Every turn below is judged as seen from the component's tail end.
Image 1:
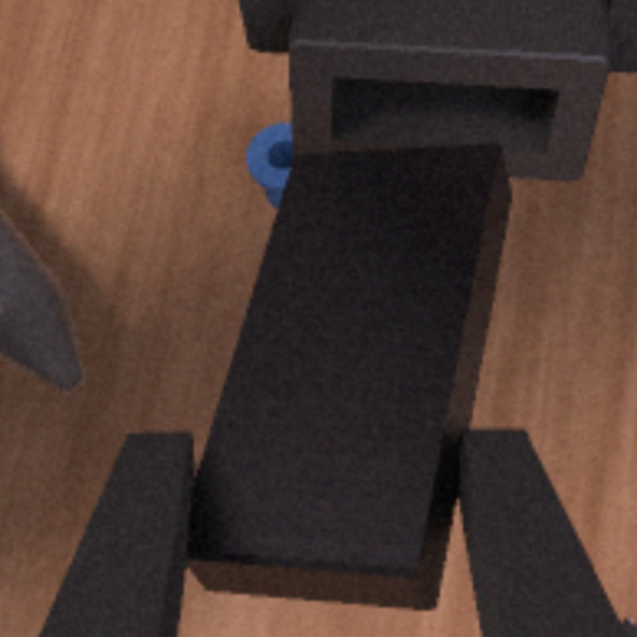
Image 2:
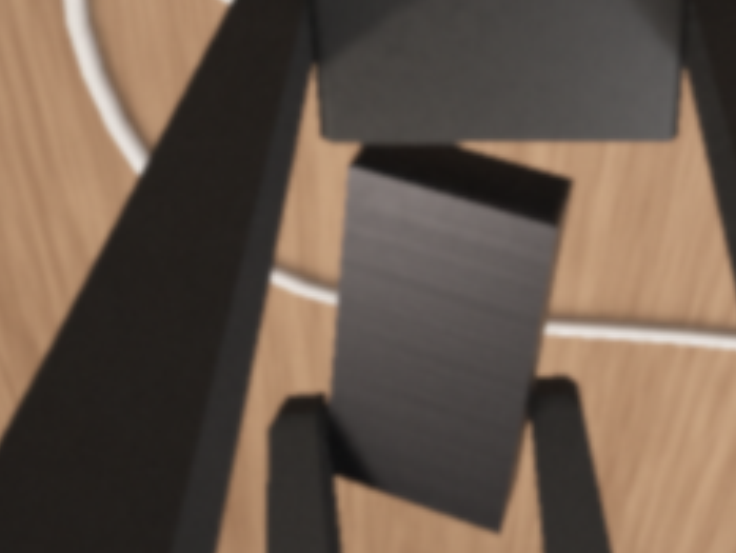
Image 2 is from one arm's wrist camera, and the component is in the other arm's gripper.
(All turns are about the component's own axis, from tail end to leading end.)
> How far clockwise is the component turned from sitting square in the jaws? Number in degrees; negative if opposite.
-16
